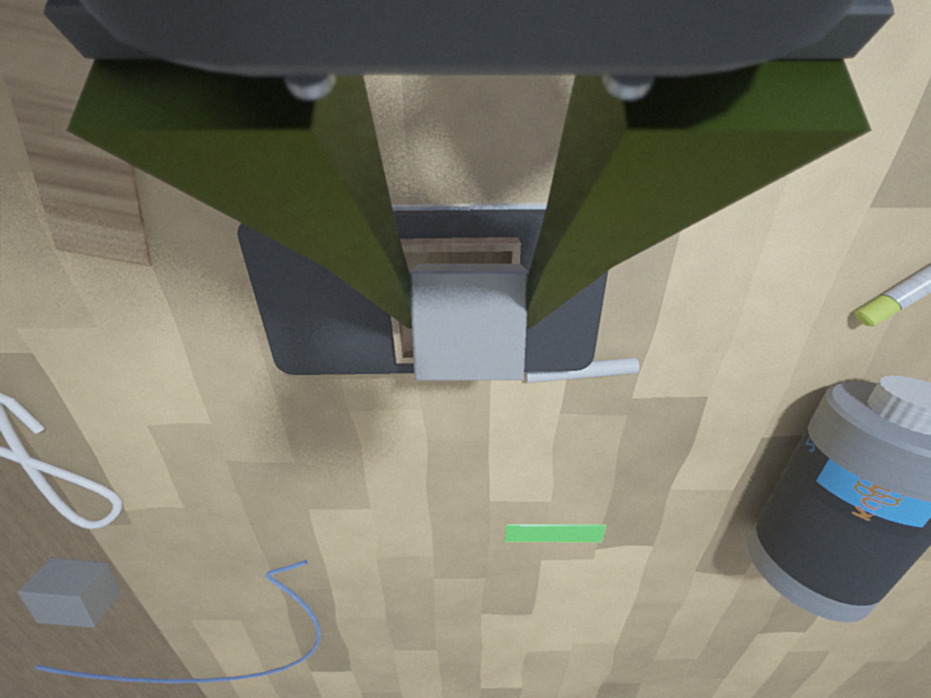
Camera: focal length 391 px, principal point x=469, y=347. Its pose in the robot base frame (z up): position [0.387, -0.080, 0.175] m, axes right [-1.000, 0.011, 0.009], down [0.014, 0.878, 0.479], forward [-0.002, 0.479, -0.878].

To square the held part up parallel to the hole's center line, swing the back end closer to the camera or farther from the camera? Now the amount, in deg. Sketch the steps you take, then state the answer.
Leading end at x=469, y=312
20 mm back along its center line: x=469, y=325
If it were straight, that would be at x=469, y=335
The difference has a component of 9.7 px closer to the camera
At about 2.63 px/mm, that's 9.7 / 2.63 = 3.7 mm
Its back end leans asin(3.7 / 20) = 11° that way, so its leading end points farther from the camera
So: farther, 11°
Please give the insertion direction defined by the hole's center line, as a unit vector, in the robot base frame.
[0.00, 0.00, -1.00]
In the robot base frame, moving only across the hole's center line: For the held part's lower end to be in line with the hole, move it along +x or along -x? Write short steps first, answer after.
Move right ≈ -6.1 mm, along [-1.00, 0.04, 0.00]
Move farther from the camera ≈ 0.5 mm, along [0.04, 1.00, 0.00]
x: -6.1 × -1.0 + 0.5 × 0.04 = 6.1 mm
So: +x
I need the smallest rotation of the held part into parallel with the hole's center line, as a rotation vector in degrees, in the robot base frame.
[-11, 0, 0]
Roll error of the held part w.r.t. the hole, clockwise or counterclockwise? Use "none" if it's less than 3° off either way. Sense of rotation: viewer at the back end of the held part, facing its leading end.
none
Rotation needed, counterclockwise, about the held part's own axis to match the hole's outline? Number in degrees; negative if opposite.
1
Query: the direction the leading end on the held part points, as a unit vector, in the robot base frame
[-0.01, 0.18, -0.98]
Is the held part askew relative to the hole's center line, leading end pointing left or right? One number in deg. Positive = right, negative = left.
1
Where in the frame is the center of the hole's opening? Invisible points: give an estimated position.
x=453, y=308
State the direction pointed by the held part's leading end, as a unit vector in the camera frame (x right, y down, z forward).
[0.00, -0.31, 0.95]
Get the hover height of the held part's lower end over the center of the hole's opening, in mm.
4.8 mm
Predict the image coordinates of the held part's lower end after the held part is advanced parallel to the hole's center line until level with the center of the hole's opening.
x=469, y=307
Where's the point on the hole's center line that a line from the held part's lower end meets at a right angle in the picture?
x=453, y=313
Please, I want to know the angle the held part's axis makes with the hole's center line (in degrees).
11°
